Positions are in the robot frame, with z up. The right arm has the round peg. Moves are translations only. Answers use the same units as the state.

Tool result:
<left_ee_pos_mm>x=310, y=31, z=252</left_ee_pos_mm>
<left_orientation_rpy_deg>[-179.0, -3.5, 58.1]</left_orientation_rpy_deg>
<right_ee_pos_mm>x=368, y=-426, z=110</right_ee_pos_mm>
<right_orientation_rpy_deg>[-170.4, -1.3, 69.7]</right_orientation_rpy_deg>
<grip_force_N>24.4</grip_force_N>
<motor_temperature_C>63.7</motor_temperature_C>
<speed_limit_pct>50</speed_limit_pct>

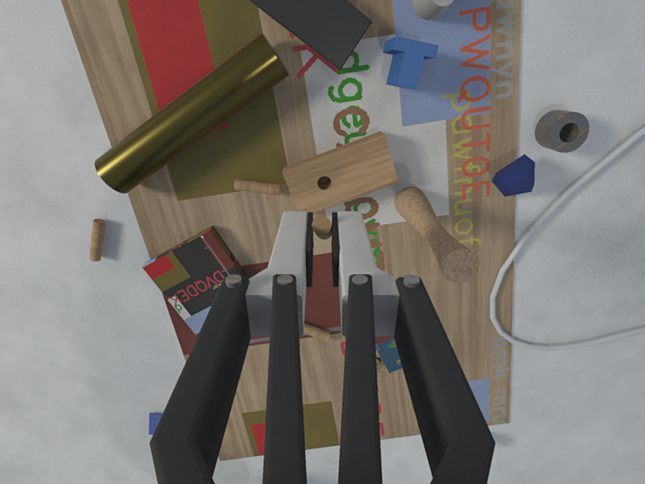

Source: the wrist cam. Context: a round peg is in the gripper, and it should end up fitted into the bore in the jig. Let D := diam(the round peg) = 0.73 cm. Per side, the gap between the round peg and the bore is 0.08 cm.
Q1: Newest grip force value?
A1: 24.4 N
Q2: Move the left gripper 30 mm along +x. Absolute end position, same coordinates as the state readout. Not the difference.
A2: x=340, y=31, z=252
